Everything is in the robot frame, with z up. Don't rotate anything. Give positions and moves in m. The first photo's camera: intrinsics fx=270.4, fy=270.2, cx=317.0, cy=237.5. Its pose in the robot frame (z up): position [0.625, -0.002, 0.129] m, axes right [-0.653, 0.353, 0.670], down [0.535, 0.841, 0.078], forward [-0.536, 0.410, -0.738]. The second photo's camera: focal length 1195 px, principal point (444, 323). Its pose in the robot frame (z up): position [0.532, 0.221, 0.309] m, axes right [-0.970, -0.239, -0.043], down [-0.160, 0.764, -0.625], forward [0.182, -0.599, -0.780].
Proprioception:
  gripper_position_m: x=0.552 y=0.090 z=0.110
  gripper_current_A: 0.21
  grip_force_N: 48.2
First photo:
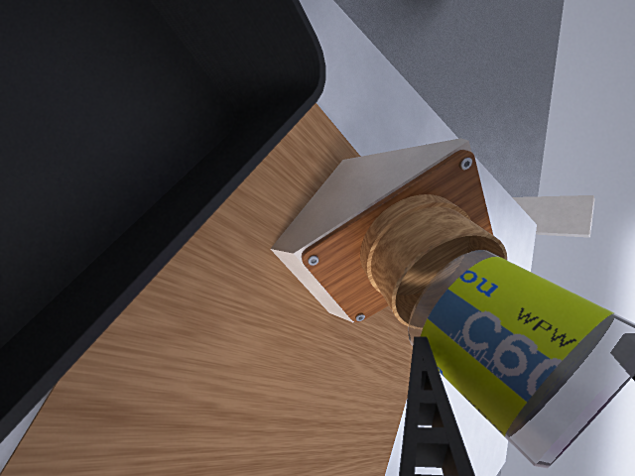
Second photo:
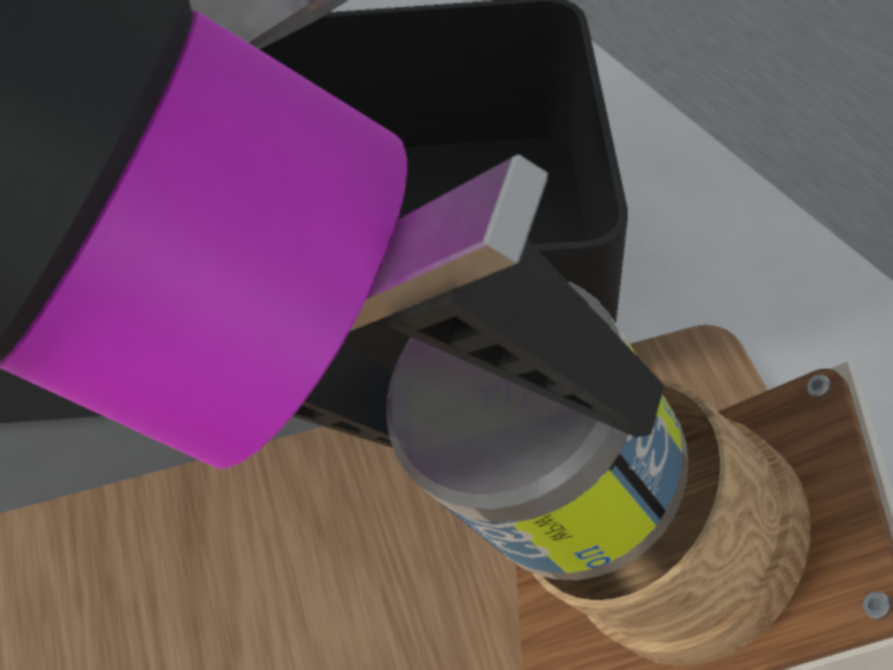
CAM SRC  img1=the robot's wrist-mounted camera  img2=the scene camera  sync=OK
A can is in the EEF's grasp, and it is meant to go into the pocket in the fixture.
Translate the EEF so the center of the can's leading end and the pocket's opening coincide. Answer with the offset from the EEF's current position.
x=-0.008 y=0.000 z=-0.002
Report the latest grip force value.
48.2 N
